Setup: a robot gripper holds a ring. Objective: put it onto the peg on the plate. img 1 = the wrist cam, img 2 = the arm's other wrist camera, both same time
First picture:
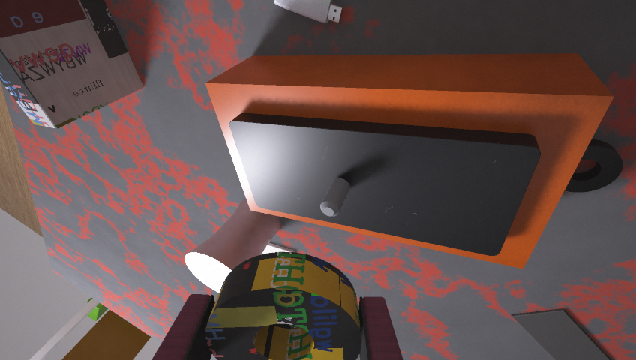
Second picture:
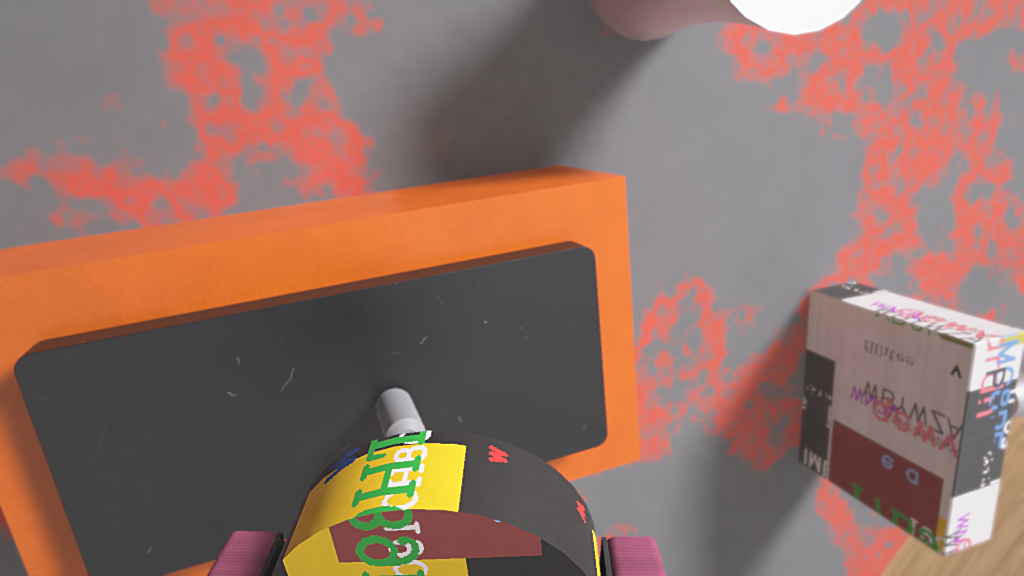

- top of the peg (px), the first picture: x=328, y=211
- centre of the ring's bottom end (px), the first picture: x=289, y=303
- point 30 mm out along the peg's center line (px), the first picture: x=302, y=262
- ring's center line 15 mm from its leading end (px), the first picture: x=284, y=341
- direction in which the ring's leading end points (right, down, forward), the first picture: [0.02, -0.47, 0.88]
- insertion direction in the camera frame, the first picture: [0.37, -0.61, 0.70]
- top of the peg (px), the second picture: x=407, y=440
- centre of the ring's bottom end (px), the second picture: x=447, y=545
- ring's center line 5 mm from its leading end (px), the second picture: x=443, y=570
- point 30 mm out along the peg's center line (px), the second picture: x=435, y=511
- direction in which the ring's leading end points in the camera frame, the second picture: [0.02, -0.47, 0.88]
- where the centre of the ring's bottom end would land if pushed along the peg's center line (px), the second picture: x=400, y=426
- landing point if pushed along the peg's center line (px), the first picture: x=330, y=218
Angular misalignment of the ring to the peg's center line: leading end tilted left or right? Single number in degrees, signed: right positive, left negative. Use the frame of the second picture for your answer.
23
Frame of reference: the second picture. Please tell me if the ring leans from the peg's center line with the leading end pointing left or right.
right
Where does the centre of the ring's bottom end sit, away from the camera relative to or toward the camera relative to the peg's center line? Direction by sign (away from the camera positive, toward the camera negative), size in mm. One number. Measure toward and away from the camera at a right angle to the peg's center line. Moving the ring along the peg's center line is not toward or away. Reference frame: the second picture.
-4.2
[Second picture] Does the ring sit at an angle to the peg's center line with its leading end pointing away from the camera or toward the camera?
toward
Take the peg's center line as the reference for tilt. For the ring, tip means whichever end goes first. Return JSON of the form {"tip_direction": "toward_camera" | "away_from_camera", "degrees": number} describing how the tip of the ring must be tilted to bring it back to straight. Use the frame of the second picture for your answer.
{"tip_direction": "away_from_camera", "degrees": 7}
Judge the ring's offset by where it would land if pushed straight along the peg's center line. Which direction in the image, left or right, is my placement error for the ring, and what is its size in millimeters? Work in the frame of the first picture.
Right, 2.5 mm
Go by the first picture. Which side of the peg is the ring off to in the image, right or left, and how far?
Right, 2.5 mm
